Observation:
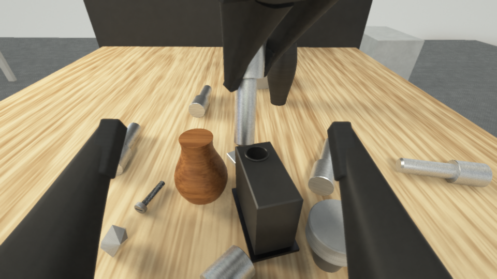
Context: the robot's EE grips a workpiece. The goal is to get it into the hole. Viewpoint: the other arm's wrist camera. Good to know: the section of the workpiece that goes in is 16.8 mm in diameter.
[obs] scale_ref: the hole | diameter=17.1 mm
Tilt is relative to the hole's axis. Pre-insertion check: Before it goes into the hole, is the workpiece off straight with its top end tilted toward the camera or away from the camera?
Its top end is tilted 18° away from the camera.
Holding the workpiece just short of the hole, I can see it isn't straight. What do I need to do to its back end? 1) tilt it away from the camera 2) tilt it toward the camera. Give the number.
2
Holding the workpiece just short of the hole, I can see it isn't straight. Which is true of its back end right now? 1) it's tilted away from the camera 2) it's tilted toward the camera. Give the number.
1
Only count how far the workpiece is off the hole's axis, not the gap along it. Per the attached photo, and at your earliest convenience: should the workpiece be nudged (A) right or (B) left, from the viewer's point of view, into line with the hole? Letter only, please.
A
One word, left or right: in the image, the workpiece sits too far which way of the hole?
left
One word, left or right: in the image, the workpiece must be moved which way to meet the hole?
right
